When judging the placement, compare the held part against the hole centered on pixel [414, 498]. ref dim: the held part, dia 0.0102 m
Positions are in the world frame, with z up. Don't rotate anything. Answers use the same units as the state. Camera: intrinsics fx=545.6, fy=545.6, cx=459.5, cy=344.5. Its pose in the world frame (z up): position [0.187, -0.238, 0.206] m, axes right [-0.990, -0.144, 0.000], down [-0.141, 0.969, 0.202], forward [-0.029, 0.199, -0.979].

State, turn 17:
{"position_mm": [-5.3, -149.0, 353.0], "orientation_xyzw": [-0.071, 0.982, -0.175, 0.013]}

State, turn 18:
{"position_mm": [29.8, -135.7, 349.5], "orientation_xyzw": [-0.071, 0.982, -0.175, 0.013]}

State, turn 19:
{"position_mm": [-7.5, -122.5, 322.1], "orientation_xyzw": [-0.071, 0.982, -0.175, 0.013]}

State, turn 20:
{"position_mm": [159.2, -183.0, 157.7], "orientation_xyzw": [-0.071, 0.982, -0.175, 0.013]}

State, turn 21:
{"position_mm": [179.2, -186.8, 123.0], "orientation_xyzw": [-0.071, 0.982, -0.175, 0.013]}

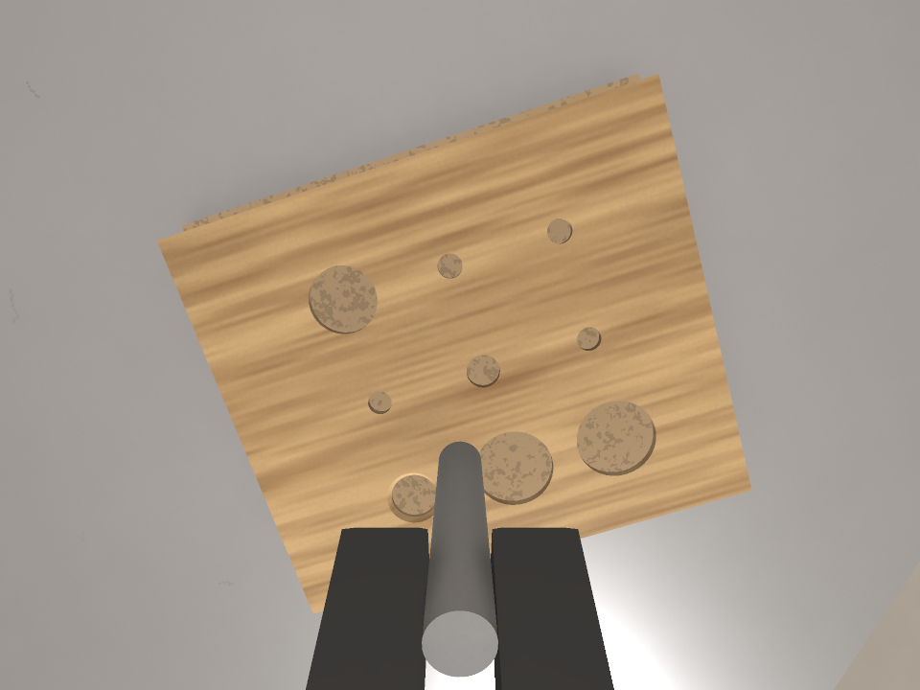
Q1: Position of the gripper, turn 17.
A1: [-5.3, -149.0, 353.0]

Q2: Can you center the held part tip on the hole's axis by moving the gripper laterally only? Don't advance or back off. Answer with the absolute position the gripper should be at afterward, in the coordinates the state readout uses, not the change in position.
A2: [189.0, -171.5, 123.0]
